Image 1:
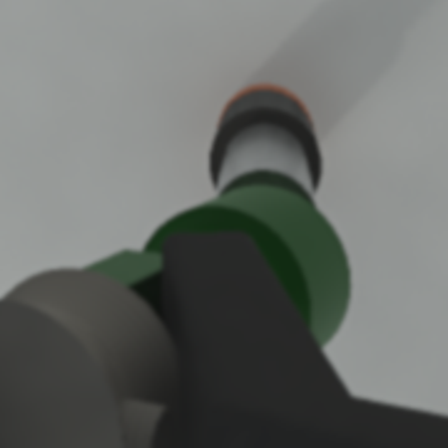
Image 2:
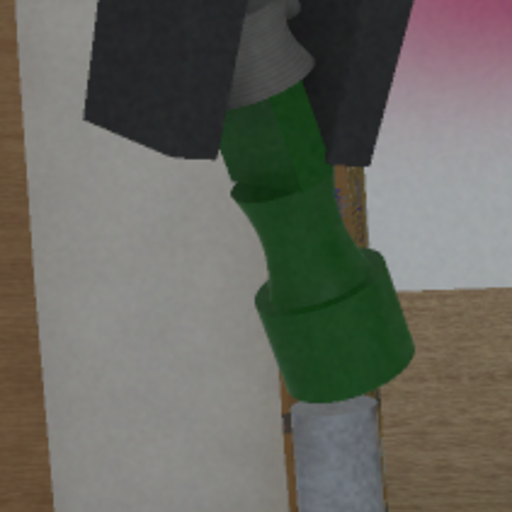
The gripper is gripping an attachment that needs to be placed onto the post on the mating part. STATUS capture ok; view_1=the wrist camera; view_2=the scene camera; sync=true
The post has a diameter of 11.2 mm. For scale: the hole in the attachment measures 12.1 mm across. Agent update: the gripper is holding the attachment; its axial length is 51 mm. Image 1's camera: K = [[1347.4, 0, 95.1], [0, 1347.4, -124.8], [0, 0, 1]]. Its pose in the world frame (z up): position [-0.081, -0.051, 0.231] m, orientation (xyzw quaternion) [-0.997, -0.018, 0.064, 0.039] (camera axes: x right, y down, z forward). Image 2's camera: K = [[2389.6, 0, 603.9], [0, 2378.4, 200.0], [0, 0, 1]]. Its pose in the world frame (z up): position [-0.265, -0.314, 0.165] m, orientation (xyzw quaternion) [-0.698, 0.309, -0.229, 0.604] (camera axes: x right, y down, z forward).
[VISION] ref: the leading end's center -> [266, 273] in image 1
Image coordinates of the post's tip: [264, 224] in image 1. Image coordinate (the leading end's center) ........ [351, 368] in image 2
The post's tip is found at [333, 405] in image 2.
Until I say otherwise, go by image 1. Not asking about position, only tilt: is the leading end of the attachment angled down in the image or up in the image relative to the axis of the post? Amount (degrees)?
0.4° up
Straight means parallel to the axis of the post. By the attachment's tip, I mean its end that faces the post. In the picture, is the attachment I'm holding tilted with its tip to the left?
No
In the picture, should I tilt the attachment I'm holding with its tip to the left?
Yes
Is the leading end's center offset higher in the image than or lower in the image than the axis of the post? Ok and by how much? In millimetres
4 mm lower
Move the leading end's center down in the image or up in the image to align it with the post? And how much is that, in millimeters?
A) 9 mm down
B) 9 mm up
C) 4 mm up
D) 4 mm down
C
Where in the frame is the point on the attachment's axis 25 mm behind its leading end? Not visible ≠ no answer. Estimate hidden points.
[166, 334]
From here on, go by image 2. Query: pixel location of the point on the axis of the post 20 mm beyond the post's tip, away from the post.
[322, 253]
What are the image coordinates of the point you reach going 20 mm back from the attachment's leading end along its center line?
[302, 232]
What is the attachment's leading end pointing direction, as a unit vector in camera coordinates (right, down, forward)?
[0.26, 0.88, 0.40]
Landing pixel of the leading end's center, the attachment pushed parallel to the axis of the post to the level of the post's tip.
[354, 408]
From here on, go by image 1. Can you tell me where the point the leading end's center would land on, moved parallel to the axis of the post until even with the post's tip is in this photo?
[266, 262]
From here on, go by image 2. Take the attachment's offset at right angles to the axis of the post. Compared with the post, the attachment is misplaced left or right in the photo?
Right
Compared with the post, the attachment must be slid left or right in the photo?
Left
